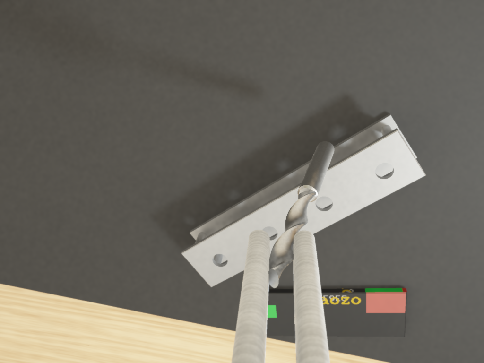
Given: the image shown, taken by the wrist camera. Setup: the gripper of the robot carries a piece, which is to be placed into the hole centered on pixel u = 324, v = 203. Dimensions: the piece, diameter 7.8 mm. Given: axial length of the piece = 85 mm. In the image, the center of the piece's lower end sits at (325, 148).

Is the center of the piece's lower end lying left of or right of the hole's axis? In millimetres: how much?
2.6 mm right
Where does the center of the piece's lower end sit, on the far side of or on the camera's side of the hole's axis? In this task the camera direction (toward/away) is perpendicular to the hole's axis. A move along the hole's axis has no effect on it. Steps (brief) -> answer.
Leading end at (325, 148), hole at (324, 203)
Gap along the axis ≈ 11.5 mm
Pushed straight in, it lands at (325, 138)
Its miss has a component of 64.7 px towards the camera
Scale that way ≈ 1.87 px/mm
Offset = 64.7 / 1.87 = 34.6 mm
Answer: Camera's side
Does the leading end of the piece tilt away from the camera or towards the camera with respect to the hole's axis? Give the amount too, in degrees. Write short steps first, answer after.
Leading end at (325, 148)
50 mm back along its center line: (299, 212)
If it were straight, that would be at (330, 202)
The difference has a component of 10.5 px away from the camera
At about 2.45 px/mm, that's 10.5 / 2.45 = 4.3 mm
Its back end leans asin(4.3 / 50) = 5° that way, so its leading end points towards the camera
Answer: 5 degrees towards
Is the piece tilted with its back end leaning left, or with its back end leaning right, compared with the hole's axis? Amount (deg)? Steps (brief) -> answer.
Leading end at (325, 148)
50 mm back along its center line: (299, 212)
If it were straight, that would be at (330, 202)
The difference has a component of 31.5 px left
At about 2.83 px/mm, that's 31.5 / 2.83 = 11.1 mm
Its back end leans asin(11.1 / 50) = 13° that way, so its leading end points right
Answer: 13 degrees left
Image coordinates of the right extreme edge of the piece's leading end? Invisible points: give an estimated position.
(333, 148)
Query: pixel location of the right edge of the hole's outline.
(332, 203)
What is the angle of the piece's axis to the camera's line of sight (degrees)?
30
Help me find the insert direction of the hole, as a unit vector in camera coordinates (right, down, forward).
[0.13, -0.44, 0.89]
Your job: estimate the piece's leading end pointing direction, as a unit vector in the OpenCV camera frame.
[0.33, -0.52, 0.79]
